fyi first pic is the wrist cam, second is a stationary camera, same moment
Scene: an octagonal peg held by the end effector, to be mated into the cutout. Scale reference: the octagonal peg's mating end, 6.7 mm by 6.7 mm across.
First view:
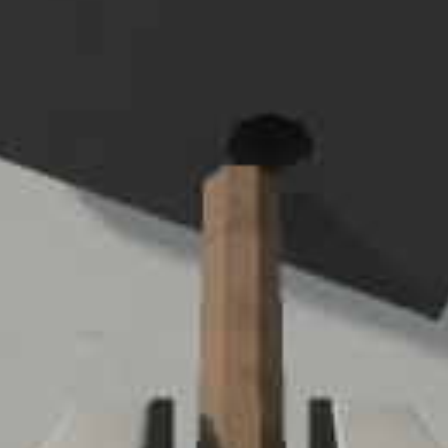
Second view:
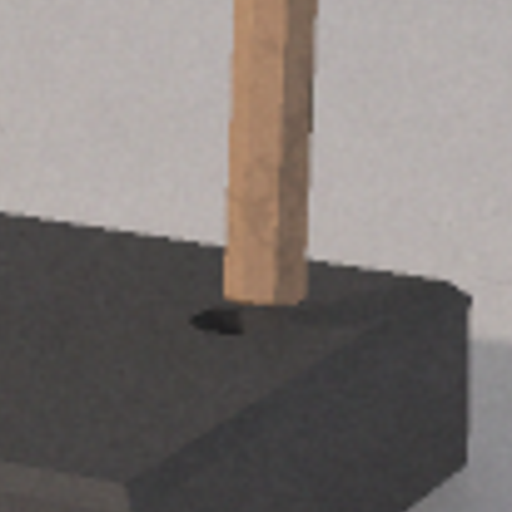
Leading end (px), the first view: (241, 192)
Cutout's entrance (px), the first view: (271, 150)
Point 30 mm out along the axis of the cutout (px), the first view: (211, 369)
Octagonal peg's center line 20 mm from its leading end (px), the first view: (241, 341)
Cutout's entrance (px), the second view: (235, 320)
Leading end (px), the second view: (264, 301)
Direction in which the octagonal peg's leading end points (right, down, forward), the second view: [-0.05, 0.96, 0.26]
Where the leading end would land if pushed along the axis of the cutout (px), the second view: (264, 330)
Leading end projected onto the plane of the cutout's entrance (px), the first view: (246, 174)
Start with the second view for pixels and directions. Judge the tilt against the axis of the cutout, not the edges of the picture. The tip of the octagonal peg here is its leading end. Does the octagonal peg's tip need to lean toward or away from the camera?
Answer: It needs to lean away from the camera.
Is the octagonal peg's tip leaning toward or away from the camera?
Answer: It's leaning toward the camera.
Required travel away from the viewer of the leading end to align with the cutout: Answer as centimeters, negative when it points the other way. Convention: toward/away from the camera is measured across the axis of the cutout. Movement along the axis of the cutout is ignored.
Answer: 0.3
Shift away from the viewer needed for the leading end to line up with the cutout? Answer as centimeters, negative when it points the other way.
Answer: 0.3
